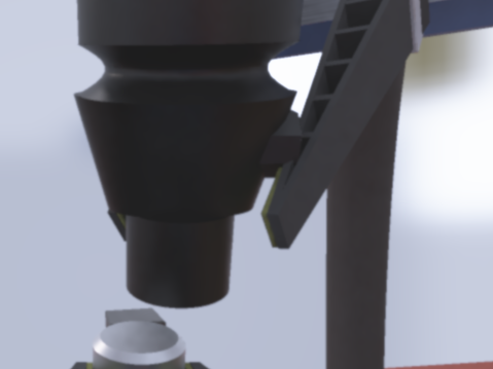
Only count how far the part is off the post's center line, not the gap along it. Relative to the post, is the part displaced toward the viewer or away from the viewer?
Away from the viewer
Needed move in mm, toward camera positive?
23 mm
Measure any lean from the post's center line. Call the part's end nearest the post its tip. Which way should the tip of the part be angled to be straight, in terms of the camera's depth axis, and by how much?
Toward the camera, 4.7°
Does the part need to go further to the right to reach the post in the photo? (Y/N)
N
